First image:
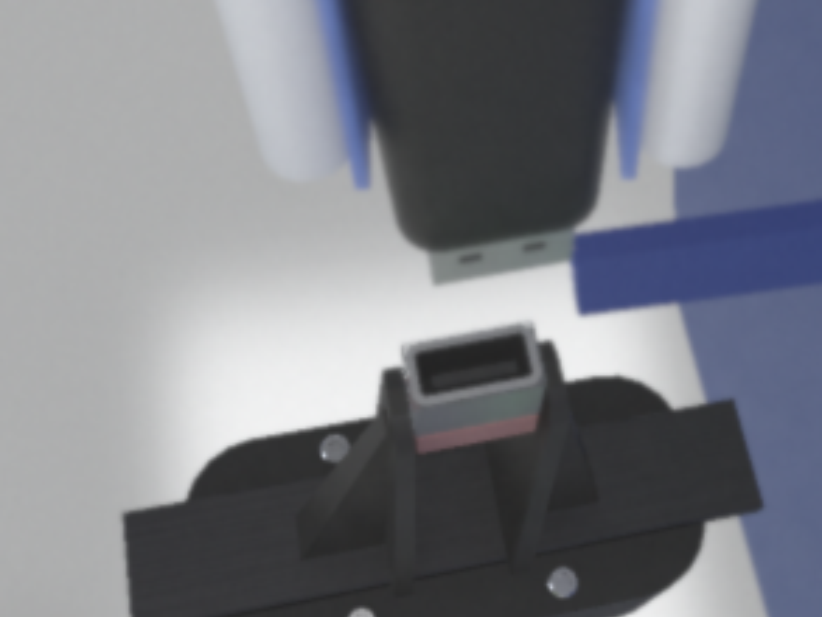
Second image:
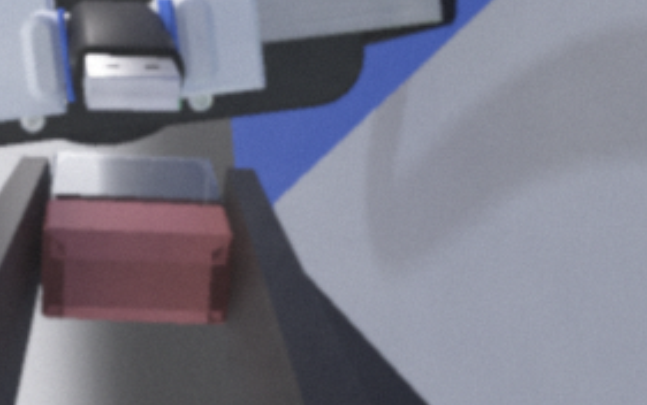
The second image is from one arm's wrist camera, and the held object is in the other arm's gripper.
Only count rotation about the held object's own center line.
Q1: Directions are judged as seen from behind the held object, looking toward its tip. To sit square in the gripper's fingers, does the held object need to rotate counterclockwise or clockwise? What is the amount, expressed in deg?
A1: clockwise, 9°

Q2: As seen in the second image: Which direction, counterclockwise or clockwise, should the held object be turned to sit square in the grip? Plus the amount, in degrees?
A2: counterclockwise, 9°

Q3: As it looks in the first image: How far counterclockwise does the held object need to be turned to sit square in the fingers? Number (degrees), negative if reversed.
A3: -9
